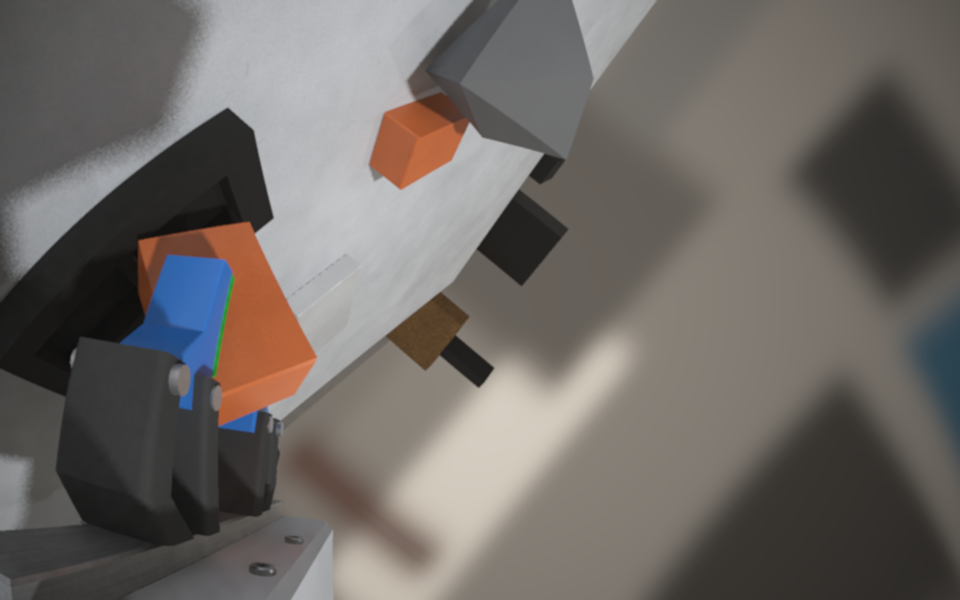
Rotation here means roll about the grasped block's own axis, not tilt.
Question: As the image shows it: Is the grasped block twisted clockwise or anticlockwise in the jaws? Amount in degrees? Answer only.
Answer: 28° clockwise
